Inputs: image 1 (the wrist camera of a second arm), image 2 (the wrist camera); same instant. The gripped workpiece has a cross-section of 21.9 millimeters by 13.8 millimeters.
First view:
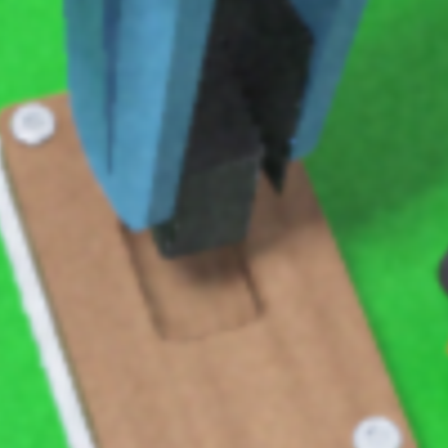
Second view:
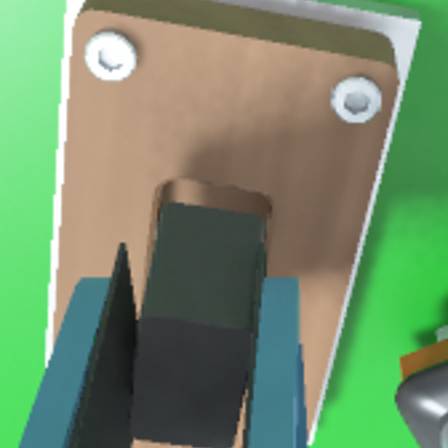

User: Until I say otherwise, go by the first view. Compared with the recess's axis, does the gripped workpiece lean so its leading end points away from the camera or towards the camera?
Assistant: Away

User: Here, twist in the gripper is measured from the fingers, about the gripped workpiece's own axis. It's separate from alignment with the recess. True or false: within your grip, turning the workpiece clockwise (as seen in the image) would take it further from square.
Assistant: True

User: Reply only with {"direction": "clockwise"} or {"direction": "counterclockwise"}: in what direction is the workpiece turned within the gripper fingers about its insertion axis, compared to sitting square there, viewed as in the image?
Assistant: {"direction": "clockwise"}

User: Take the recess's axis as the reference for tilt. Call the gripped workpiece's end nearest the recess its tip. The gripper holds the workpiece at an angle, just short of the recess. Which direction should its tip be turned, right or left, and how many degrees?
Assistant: Right, 2 degrees

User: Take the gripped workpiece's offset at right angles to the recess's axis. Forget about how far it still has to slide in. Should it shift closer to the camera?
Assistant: Yes

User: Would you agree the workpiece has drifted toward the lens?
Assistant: No

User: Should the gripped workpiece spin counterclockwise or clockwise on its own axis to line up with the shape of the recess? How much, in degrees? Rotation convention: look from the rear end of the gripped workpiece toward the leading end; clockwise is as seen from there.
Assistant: 0°
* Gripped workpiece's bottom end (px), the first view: (183, 187)
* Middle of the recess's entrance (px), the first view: (191, 261)
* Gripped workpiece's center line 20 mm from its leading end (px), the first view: (192, 111)
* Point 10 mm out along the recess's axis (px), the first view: (194, 223)
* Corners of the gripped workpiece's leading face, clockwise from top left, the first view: (117, 136), (205, 113), (251, 240), (160, 263)
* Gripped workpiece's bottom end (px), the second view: (205, 270)
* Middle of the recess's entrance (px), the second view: (207, 257)
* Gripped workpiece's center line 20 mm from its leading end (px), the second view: (191, 371)
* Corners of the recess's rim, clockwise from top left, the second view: (161, 178), (274, 197), (248, 329), (144, 314)
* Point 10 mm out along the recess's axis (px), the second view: (201, 296)
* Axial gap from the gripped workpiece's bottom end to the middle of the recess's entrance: 11.4 mm
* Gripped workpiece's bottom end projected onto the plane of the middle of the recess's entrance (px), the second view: (211, 226)
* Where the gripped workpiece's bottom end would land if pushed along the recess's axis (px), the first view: (180, 231)
